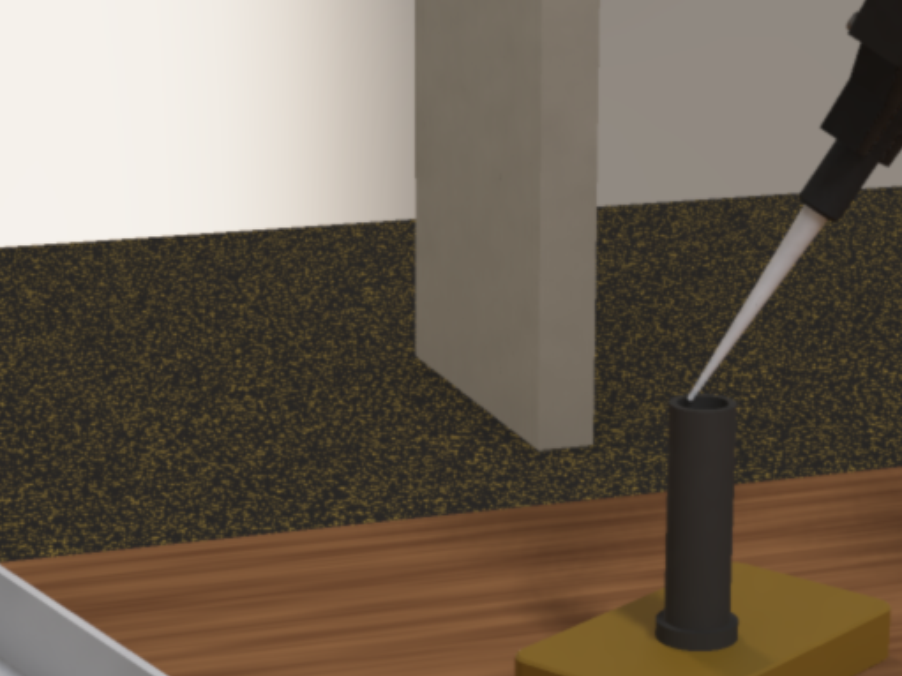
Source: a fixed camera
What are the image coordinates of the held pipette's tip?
[689, 399]
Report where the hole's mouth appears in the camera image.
[702, 402]
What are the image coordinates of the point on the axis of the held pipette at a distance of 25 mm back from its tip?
[748, 311]
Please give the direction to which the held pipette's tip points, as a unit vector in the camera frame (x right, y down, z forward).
[-0.53, 0.82, 0.21]
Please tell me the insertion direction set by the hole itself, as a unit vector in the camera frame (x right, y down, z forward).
[0.00, 0.96, 0.27]
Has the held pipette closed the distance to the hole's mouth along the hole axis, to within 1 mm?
Yes
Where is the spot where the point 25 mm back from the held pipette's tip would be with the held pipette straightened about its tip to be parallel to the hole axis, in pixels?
[692, 295]
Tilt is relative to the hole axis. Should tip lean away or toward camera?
away
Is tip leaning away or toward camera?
toward
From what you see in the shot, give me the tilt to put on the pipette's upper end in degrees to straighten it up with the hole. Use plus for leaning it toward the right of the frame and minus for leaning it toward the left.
-32°
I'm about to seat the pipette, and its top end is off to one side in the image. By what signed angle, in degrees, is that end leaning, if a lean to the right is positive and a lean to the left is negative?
32°
